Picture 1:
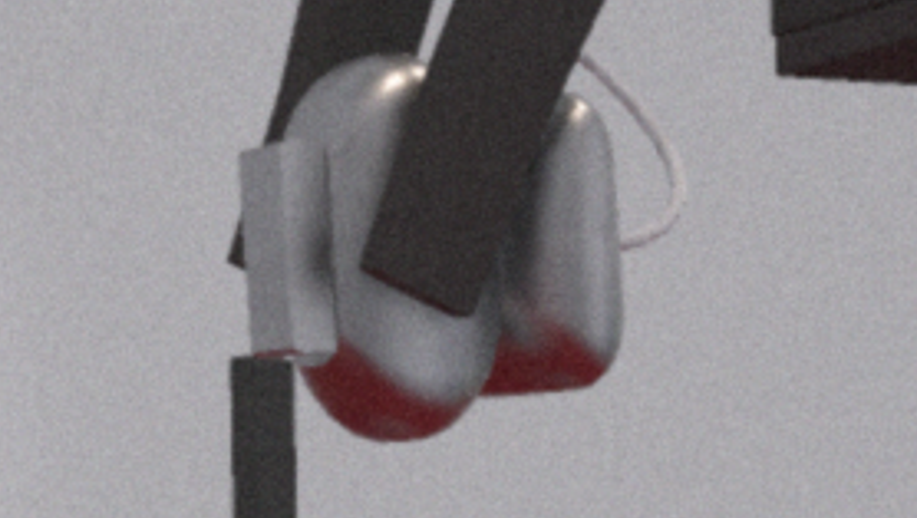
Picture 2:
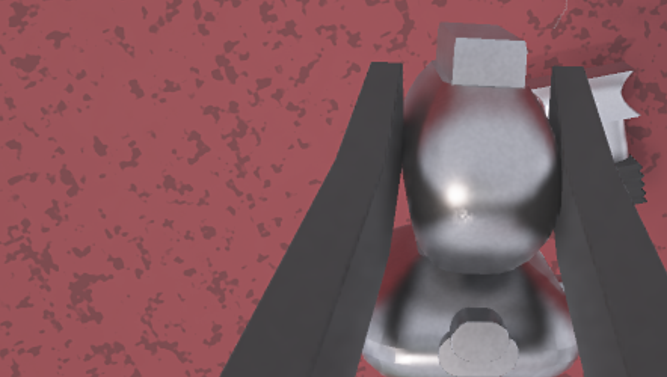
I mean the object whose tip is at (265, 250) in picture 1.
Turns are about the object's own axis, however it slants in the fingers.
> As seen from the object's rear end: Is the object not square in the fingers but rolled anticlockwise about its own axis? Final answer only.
no
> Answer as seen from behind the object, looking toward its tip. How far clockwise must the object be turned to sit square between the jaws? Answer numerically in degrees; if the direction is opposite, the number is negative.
-7.6
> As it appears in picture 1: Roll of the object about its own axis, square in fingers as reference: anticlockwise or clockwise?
anticlockwise
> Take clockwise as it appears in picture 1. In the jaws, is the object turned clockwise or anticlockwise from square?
anticlockwise
